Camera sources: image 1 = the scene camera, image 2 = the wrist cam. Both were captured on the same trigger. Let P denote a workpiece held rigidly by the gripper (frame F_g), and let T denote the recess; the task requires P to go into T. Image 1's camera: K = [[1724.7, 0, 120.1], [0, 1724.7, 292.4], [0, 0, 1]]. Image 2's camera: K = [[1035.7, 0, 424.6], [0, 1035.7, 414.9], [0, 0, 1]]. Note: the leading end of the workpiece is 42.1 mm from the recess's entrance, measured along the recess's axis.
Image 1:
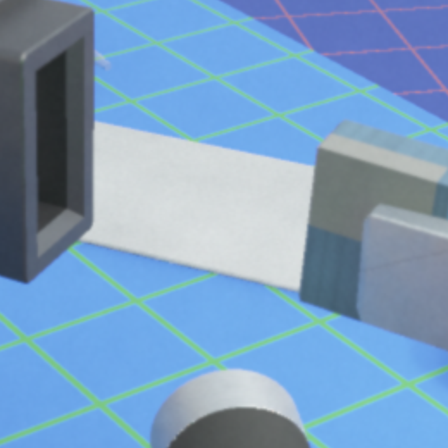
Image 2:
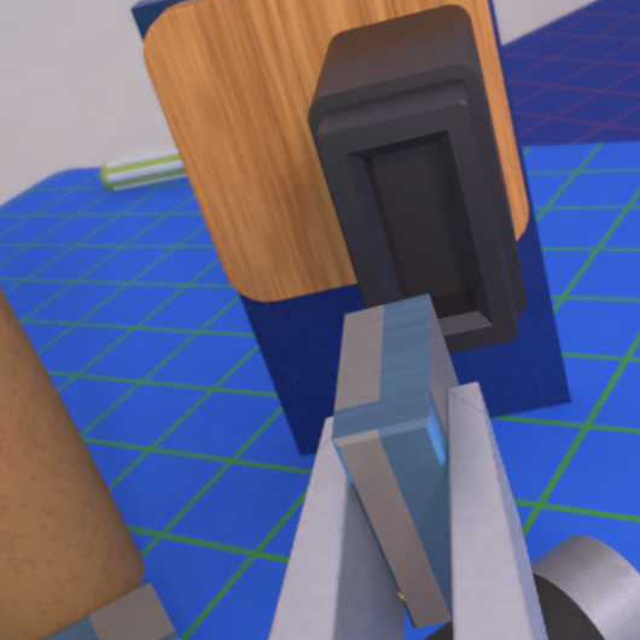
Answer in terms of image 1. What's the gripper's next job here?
Swing the workpiece's tail end 3° toward the top of the picture, pivoting on its leading end. Turn it 2° clockwise, as seen from its tail end. Then guide it straight in.
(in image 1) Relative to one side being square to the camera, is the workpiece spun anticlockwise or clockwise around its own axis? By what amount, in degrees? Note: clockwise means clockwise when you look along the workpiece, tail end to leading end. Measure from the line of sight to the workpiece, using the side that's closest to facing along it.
anticlockwise, 33°
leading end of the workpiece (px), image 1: [318, 210]
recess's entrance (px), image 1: [60, 147]
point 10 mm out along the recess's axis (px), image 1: [119, 162]
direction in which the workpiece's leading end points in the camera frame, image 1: [-0.88, -0.31, 0.37]
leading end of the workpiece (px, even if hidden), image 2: [421, 397]
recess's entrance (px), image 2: [422, 244]
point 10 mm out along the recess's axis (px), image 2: [422, 274]
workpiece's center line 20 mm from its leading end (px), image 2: [421, 518]
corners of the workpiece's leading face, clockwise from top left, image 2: [351, 314], [425, 296], [483, 470], [417, 485]
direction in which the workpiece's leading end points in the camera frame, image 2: [0.00, -0.60, 0.80]
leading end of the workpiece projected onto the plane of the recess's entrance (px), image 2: [422, 241]
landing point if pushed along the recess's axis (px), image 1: [60, 144]
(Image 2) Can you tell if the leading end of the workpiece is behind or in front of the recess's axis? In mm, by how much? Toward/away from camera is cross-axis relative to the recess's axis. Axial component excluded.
0 mm
